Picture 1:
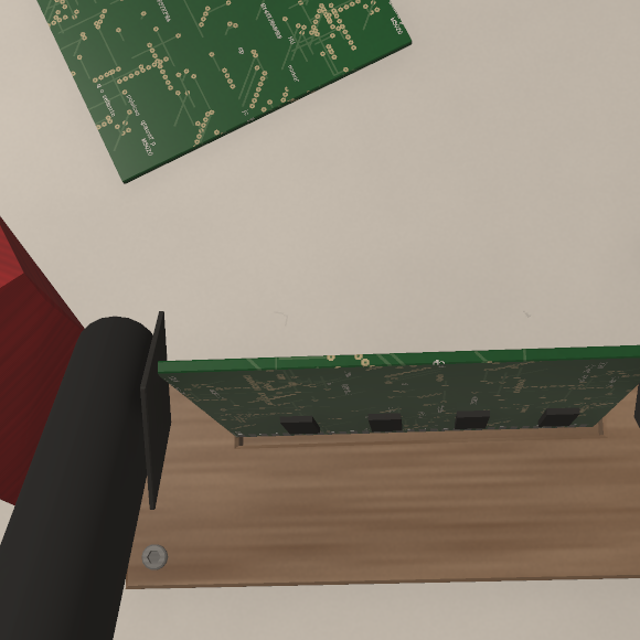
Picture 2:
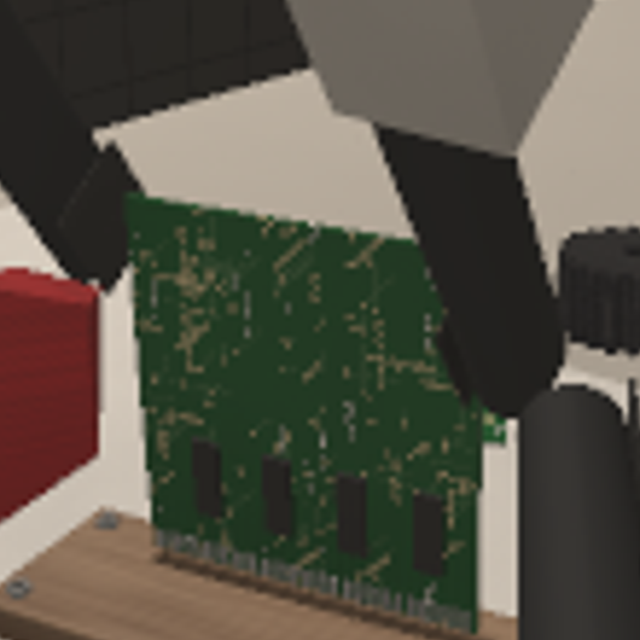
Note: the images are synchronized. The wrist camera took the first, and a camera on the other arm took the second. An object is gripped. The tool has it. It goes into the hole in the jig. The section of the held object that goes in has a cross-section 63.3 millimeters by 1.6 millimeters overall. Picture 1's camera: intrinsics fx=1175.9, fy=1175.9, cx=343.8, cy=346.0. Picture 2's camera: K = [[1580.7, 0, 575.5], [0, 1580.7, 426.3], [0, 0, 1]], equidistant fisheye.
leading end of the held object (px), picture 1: [413, 427]
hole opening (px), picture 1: [419, 429]
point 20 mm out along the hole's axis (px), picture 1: [418, 413]
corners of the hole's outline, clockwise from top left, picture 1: [238, 424], [602, 413], [604, 434], [238, 445]
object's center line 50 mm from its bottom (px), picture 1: [409, 379]
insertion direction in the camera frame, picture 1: [0.07, 0.20, 0.98]
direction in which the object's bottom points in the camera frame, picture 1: [0.07, 0.20, 0.98]
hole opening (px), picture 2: [314, 599]
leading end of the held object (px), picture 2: [309, 587]
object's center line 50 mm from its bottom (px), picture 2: [296, 313]
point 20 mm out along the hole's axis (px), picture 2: [309, 496]
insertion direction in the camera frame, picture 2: [-0.04, 0.90, 0.44]
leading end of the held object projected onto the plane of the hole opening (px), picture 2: [309, 597]
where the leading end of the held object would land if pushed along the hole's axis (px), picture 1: [413, 429]
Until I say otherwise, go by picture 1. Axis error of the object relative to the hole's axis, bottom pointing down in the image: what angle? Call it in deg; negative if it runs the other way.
0.0
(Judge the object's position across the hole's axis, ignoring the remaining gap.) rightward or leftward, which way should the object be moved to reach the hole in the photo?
rightward
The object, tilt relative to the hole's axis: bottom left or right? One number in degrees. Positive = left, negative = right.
0.1
